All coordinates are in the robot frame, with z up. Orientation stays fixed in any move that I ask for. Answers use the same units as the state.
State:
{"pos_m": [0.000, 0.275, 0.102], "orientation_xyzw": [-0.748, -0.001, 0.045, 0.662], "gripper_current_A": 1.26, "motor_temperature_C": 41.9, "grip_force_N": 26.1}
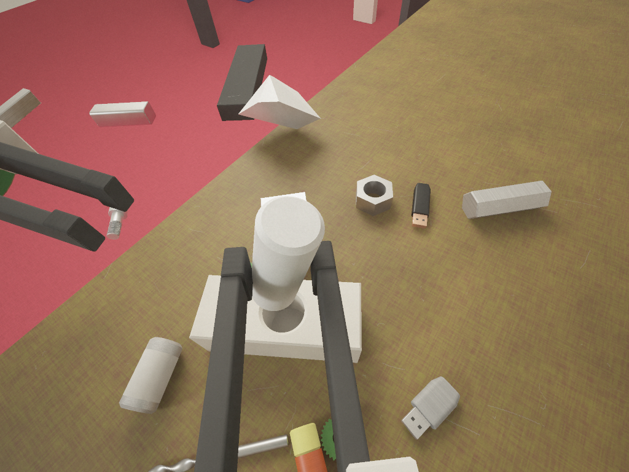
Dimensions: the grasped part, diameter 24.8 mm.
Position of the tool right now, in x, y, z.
[0.000, 0.275, 0.102]
